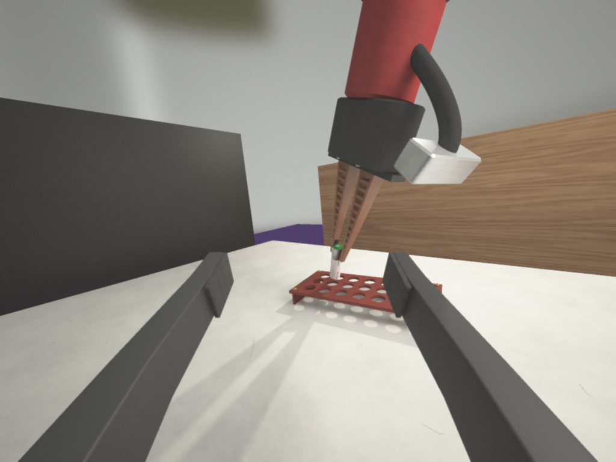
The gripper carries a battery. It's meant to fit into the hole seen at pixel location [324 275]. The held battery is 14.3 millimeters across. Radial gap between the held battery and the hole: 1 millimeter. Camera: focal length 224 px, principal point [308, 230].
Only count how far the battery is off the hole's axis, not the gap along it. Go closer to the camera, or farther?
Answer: Farther.

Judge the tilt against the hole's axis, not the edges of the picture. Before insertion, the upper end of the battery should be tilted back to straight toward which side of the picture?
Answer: Left

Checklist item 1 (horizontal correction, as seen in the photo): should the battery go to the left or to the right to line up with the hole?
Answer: Left

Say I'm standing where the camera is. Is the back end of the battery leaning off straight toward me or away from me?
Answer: Toward
